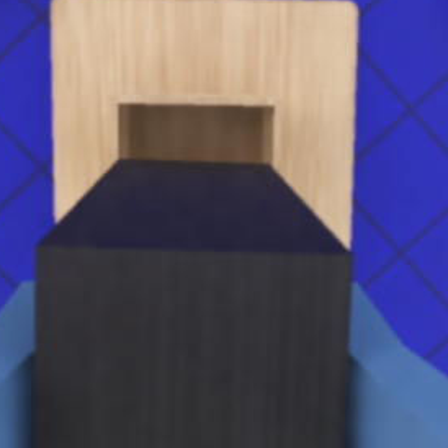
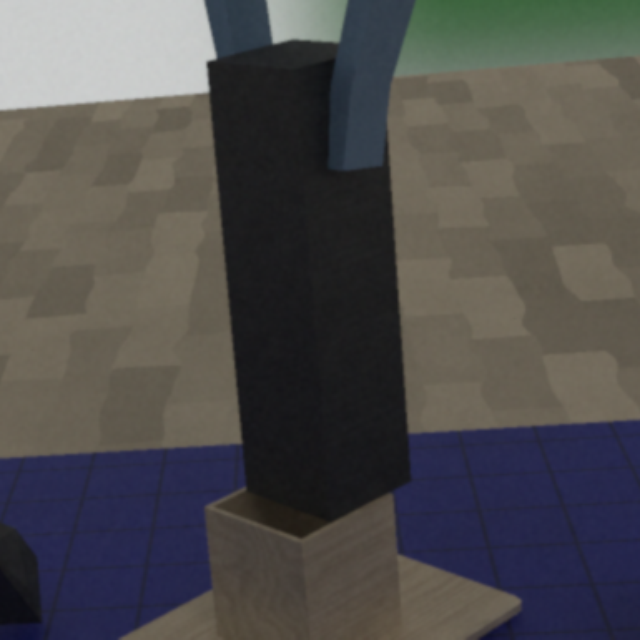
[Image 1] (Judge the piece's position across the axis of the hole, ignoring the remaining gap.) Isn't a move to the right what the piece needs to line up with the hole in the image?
Yes

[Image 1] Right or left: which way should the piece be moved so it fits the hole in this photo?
right

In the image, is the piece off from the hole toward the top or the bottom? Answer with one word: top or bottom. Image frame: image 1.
bottom
